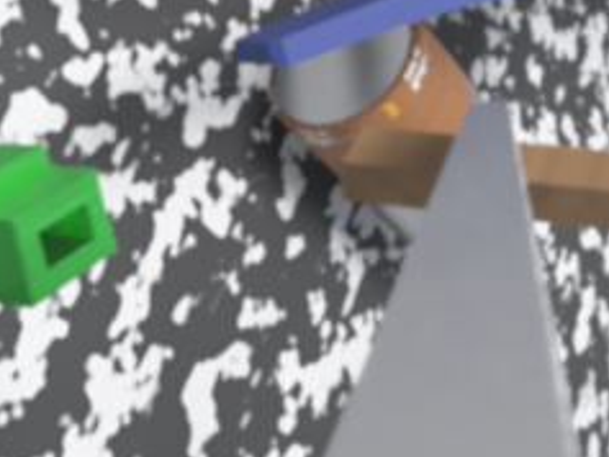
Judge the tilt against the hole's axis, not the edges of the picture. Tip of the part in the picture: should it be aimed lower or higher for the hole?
lower

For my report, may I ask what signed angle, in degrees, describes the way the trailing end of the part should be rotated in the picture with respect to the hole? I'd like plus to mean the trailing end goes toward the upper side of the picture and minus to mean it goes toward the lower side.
+3°

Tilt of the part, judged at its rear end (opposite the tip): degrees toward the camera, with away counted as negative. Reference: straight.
-18°

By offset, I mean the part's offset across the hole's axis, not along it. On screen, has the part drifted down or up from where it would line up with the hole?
Up

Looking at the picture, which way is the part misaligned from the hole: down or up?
Up
